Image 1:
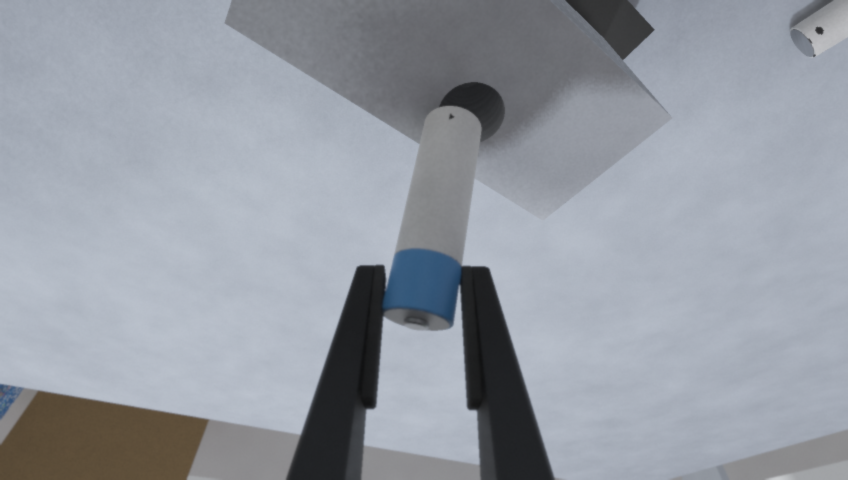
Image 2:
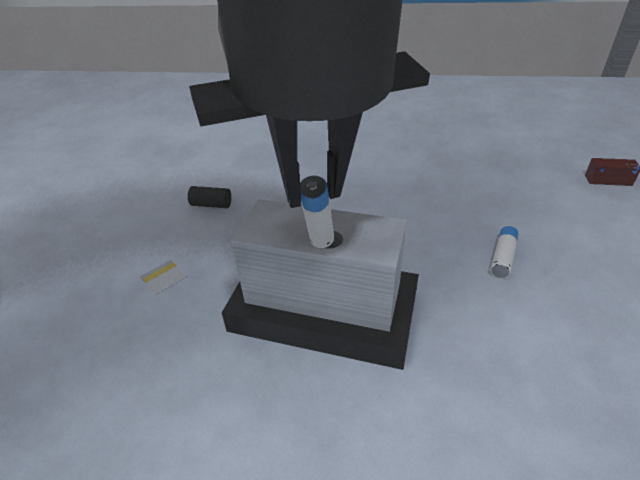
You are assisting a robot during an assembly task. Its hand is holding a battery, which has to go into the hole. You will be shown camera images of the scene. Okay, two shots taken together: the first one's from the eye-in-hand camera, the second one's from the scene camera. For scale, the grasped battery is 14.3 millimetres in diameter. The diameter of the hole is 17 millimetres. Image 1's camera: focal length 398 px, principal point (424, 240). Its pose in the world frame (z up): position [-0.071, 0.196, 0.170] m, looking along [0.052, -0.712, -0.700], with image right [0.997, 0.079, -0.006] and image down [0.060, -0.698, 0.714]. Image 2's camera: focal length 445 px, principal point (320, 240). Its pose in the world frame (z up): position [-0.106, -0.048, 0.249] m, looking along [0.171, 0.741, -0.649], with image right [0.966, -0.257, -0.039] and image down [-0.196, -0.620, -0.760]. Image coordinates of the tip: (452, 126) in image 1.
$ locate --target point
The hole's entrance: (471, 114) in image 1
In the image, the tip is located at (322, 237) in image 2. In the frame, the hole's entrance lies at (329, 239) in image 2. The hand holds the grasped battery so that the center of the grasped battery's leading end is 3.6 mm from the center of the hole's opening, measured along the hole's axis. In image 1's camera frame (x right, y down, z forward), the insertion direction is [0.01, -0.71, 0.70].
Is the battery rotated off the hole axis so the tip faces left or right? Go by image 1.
Right
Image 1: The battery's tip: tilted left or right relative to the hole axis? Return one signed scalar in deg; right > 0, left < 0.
12
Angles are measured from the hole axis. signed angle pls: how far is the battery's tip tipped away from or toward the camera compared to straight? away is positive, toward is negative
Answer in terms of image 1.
-15°
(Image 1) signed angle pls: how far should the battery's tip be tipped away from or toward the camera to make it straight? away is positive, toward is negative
+15°
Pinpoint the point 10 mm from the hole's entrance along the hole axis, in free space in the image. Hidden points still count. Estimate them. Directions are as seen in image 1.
(474, 135)
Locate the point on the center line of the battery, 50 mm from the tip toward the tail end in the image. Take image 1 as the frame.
(416, 320)
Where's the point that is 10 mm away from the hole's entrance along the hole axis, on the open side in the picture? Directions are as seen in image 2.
(328, 226)
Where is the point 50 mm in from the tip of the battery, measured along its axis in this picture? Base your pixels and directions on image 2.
(312, 186)
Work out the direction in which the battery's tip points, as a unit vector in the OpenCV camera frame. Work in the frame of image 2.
[0.10, 0.50, 0.86]
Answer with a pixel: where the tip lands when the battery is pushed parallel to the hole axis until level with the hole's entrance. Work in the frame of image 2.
(322, 242)
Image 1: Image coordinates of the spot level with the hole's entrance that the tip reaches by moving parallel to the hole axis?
(452, 119)
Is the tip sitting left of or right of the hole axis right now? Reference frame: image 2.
Left
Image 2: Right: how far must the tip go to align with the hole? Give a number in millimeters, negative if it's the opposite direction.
4
